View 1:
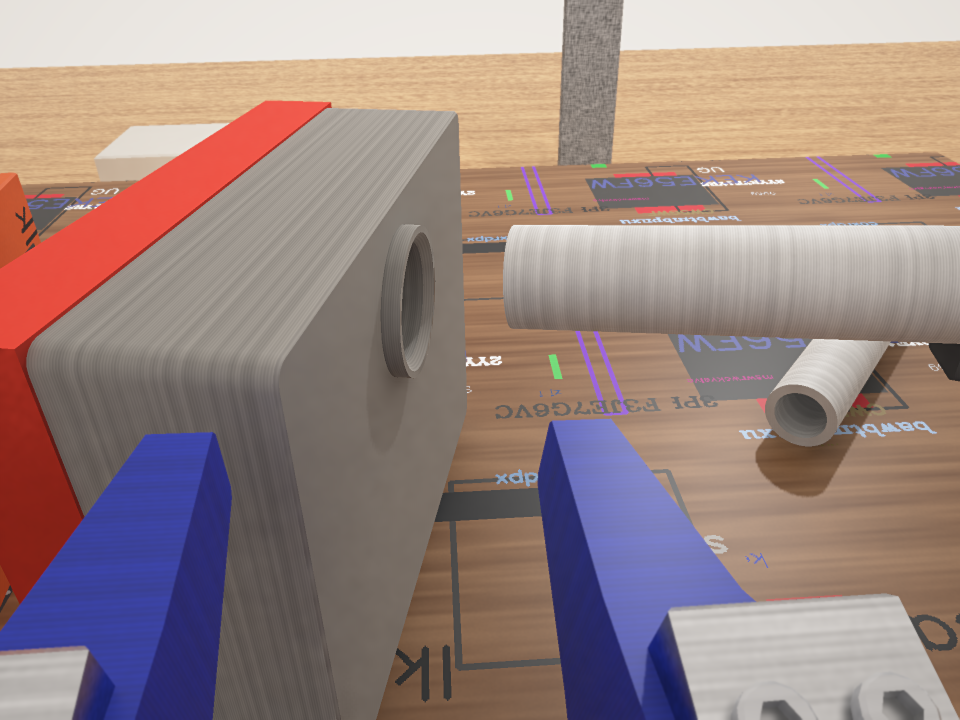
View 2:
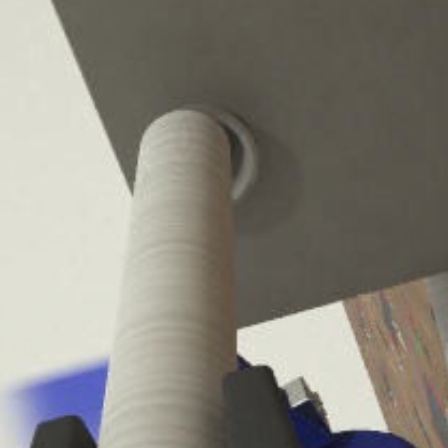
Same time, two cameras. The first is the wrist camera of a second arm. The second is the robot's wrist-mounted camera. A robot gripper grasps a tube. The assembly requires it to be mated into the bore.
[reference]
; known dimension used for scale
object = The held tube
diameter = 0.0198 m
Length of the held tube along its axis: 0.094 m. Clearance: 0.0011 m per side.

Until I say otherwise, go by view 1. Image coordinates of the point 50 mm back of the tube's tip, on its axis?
[791, 282]
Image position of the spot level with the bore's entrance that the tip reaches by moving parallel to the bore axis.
[431, 272]
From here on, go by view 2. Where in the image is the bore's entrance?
[200, 165]
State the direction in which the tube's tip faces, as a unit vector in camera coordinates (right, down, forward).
[0.05, -0.72, 0.70]
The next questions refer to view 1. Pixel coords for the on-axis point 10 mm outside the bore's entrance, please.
[472, 305]
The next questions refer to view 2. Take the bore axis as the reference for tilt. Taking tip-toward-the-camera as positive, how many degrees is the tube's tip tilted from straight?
5 degrees
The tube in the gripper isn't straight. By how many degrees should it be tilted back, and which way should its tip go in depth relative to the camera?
5°, tip away from the camera
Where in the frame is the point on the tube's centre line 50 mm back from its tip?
[177, 303]
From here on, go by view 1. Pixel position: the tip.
[513, 277]
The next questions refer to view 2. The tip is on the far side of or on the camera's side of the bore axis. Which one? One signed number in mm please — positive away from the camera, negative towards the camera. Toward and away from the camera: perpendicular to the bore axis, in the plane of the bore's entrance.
-10.5
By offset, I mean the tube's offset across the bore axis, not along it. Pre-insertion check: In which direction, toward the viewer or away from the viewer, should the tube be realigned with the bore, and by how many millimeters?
Away from the viewer, 10.5 mm
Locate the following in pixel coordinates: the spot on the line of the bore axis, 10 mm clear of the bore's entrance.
[202, 184]
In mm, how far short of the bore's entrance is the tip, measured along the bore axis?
16.2 mm
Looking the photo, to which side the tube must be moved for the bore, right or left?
Right
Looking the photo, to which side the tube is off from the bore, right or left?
Left
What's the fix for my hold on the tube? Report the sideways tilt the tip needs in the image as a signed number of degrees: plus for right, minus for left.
-3°
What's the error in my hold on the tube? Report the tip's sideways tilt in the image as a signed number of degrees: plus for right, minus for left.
3°
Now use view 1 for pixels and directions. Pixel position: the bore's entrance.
[419, 302]
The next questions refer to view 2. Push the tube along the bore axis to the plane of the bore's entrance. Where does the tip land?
[183, 124]
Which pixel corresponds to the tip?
[185, 153]
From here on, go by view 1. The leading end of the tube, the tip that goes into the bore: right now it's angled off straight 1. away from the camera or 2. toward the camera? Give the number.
1
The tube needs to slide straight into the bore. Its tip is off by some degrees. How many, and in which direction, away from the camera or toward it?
5 degrees, away from the camera.
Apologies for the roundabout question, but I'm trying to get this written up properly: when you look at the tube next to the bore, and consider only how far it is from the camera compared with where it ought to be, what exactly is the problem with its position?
It's too far from the camera
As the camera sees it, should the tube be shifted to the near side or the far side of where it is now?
the near side
